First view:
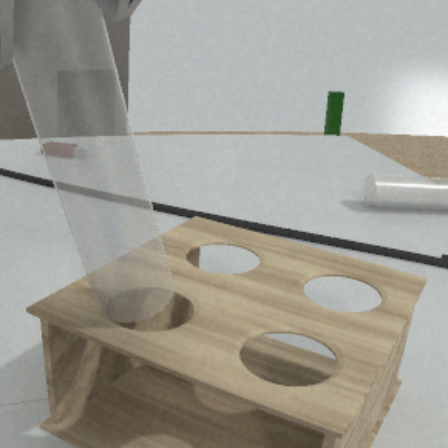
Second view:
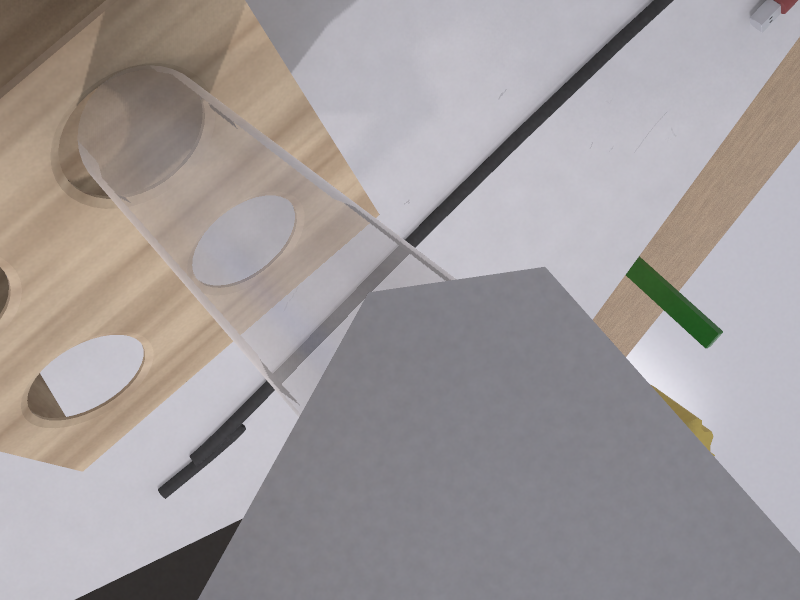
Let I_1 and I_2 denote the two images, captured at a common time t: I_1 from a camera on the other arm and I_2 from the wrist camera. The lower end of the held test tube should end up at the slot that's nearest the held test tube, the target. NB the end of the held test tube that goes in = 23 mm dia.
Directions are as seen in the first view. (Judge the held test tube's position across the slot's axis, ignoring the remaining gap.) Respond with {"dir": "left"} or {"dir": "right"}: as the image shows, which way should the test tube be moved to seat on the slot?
{"dir": "right"}

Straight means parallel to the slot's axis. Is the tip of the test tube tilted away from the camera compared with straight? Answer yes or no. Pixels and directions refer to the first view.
yes

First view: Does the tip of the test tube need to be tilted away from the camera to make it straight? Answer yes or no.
no

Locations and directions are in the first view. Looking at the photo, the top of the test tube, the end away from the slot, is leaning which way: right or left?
left

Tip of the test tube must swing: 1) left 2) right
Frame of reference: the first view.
1

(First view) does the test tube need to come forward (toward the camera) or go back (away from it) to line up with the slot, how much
back, 1 mm

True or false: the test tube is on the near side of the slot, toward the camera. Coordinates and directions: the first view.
True

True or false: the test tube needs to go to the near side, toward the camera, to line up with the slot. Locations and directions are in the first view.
False
